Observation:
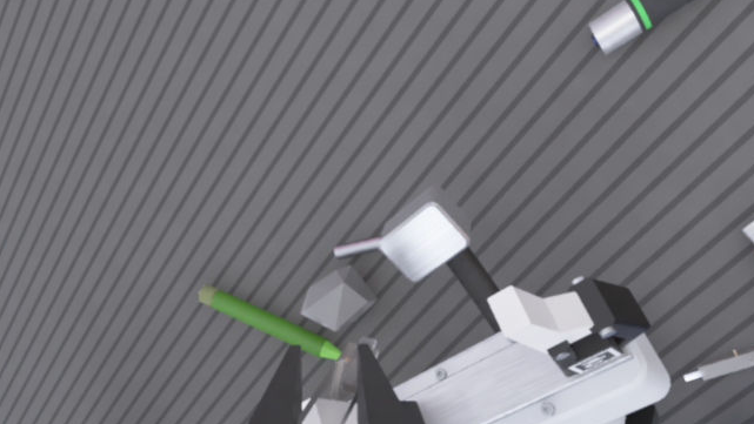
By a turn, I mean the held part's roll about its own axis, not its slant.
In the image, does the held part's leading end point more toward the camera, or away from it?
Away
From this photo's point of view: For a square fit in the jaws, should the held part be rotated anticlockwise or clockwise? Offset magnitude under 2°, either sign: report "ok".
Anticlockwise
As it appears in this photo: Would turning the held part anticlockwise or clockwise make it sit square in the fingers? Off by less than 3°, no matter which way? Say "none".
Anticlockwise
